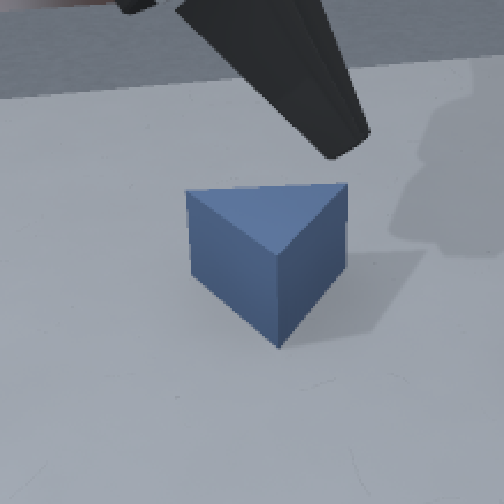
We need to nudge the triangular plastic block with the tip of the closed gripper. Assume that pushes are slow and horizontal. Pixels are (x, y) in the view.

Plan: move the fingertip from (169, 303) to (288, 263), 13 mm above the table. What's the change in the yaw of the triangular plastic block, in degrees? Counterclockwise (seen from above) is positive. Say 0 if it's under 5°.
0

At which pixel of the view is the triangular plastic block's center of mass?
(271, 252)

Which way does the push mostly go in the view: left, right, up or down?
right
